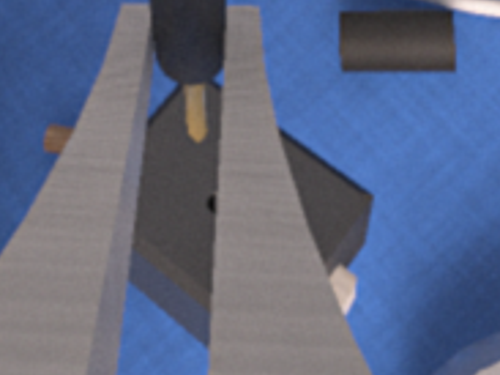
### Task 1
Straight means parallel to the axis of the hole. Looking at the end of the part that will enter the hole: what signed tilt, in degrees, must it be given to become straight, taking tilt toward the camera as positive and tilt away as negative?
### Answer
2°
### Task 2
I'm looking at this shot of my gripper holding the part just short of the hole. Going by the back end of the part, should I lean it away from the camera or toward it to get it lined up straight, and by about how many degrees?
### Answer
Away from the camera, 2°
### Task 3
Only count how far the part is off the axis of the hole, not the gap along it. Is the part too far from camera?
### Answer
Yes
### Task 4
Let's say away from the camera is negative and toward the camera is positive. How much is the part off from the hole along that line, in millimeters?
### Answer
-0.9 mm
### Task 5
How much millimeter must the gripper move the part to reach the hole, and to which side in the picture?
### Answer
2.3 mm to the right
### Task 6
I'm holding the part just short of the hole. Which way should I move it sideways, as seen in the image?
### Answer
Right.
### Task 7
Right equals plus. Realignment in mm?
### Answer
2.3 mm
